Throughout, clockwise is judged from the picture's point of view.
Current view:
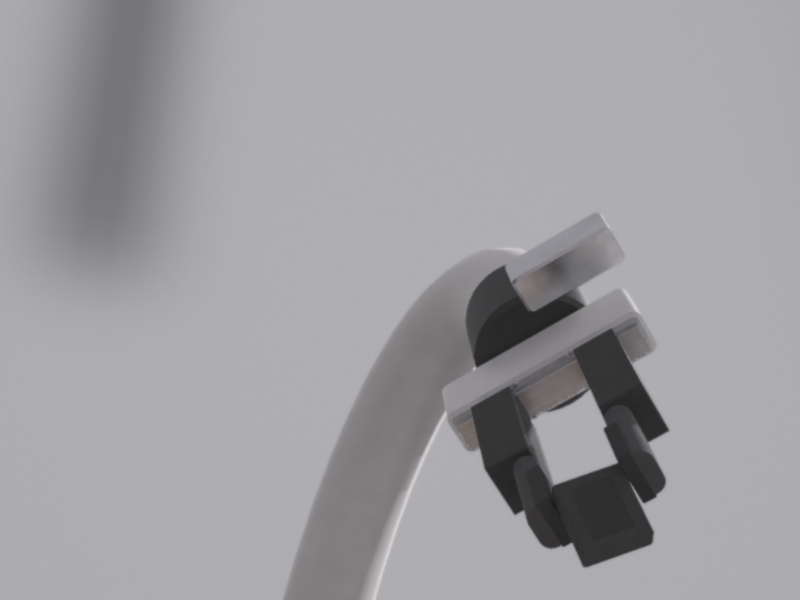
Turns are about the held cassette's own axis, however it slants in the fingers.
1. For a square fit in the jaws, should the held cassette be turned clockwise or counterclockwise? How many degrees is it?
18° counterclockwise
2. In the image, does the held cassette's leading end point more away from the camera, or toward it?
Toward
